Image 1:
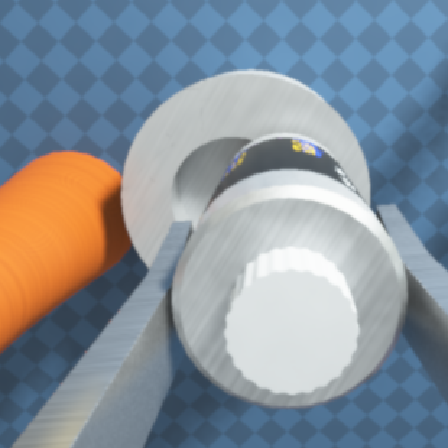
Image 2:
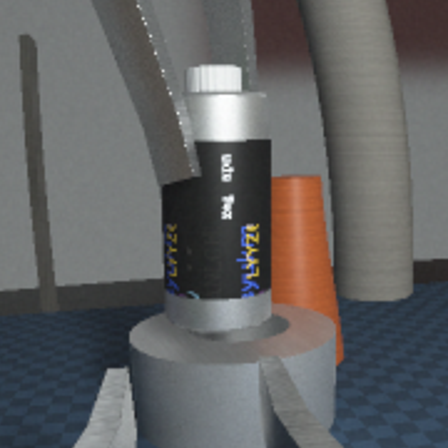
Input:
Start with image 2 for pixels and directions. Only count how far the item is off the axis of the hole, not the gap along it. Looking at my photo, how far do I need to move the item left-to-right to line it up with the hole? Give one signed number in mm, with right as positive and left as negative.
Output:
+9.8 mm
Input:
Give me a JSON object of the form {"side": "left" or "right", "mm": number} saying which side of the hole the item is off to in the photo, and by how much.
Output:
{"side": "left", "mm": 9.8}
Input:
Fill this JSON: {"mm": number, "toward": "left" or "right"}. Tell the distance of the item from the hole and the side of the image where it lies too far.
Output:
{"mm": 9.8, "toward": "left"}
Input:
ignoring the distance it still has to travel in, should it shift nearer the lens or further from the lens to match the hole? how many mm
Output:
further from the lens, 19.1 mm
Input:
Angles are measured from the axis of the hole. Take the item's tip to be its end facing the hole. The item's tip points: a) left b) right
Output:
a
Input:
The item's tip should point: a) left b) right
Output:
b
